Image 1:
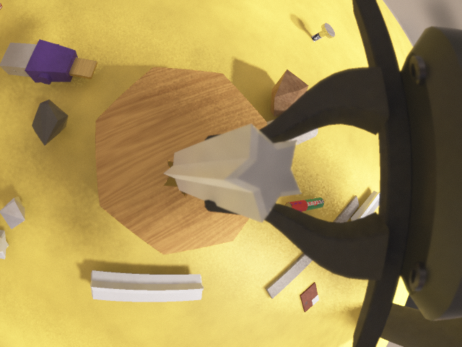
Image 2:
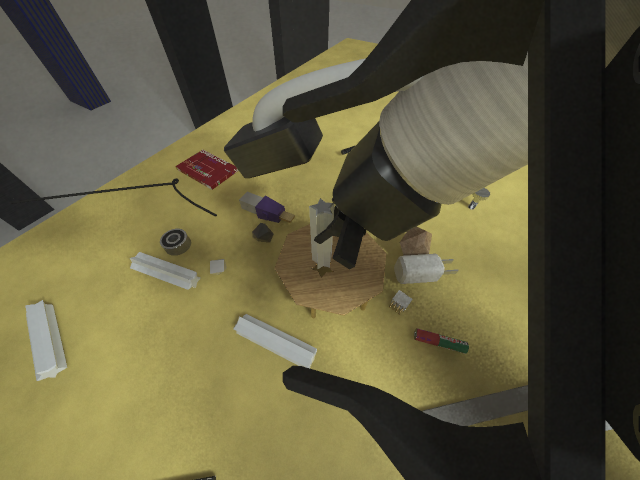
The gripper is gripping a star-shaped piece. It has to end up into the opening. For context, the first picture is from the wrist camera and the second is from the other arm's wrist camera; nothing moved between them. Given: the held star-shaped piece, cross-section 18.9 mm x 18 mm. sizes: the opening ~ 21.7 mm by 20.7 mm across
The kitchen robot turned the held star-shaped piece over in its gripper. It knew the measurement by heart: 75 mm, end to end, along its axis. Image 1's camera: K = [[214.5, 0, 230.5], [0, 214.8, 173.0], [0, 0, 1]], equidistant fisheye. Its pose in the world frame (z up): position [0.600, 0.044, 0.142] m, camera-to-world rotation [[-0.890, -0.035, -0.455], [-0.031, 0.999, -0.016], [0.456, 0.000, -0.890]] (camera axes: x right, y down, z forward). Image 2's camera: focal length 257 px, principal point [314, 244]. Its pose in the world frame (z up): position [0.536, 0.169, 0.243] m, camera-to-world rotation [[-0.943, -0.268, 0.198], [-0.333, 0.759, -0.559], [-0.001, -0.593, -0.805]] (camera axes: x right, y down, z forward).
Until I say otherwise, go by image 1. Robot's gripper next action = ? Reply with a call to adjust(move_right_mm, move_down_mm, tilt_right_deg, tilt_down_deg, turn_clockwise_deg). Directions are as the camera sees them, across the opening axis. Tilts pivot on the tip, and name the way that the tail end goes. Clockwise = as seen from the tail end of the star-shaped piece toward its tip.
adjust(1.5, 2.7, 1, -1, -19)
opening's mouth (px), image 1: [182, 175]
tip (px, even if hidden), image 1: [182, 170]
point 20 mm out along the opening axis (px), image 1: [193, 176]
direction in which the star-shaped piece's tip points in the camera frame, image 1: [-0.44, -0.02, 0.90]
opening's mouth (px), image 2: [322, 267]
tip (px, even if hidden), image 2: [322, 261]
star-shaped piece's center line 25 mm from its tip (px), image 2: [322, 246]
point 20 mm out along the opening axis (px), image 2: [323, 255]
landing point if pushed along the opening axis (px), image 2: [322, 264]
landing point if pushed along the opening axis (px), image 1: [179, 170]
